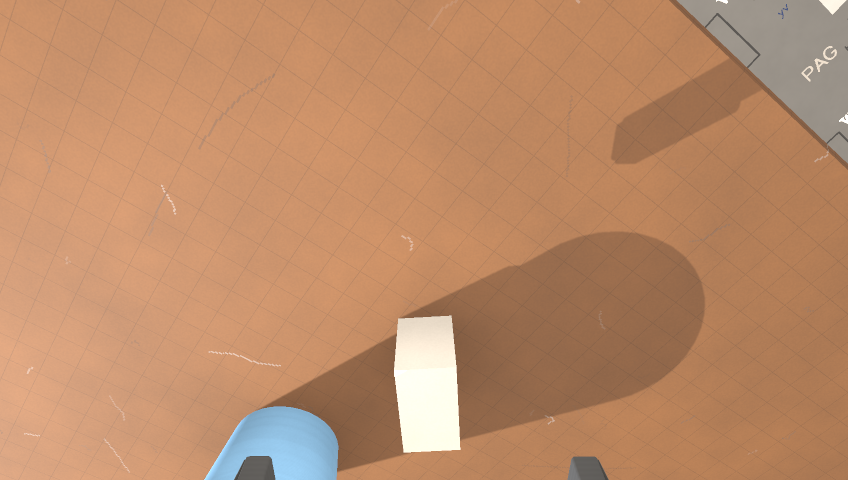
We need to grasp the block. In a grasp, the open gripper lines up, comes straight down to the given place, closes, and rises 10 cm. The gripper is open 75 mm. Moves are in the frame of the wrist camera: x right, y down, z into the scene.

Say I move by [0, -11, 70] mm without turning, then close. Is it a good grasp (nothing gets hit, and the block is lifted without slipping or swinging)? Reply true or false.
true
